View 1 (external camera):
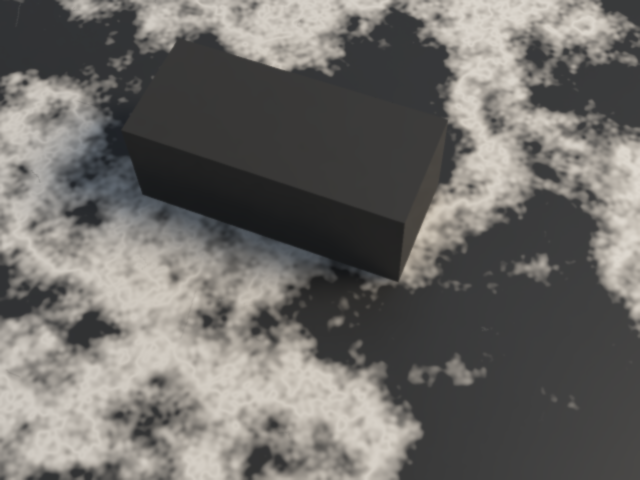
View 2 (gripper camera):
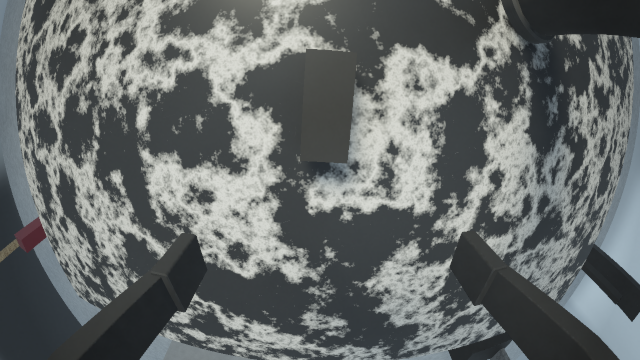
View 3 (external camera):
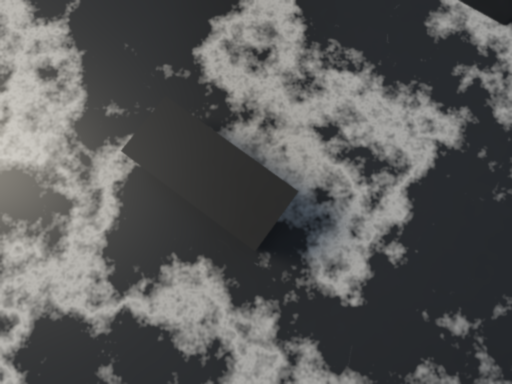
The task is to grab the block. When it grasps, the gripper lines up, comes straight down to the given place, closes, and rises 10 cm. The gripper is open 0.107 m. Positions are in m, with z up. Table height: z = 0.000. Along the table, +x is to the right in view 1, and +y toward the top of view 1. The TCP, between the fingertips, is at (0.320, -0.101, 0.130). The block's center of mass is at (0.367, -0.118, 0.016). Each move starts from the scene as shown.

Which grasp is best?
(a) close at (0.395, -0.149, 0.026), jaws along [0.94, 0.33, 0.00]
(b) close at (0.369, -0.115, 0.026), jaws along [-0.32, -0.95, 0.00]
(b)

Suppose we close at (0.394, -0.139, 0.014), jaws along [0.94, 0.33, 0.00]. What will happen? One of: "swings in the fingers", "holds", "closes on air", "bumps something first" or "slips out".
slips out

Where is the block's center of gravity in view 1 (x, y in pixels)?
(287, 159)
